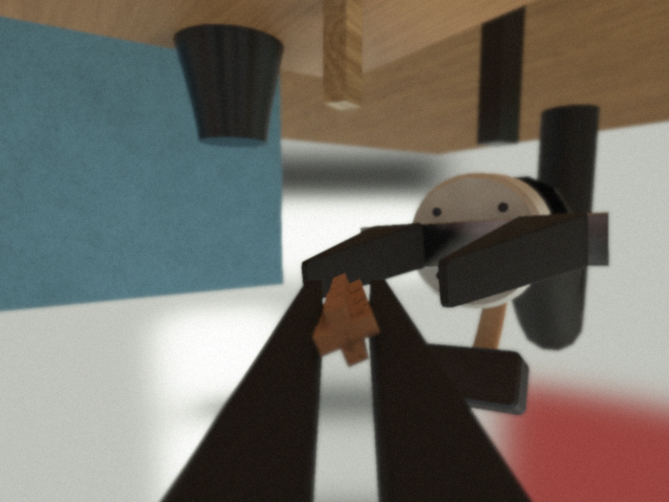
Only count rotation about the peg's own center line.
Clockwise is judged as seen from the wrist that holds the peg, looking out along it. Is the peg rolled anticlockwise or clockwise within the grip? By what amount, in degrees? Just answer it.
anticlockwise, 23 degrees

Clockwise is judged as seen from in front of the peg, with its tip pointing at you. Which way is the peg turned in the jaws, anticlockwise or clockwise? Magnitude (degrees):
clockwise, 23 degrees

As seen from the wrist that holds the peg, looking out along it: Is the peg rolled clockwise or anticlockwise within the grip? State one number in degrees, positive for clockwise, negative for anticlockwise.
-23
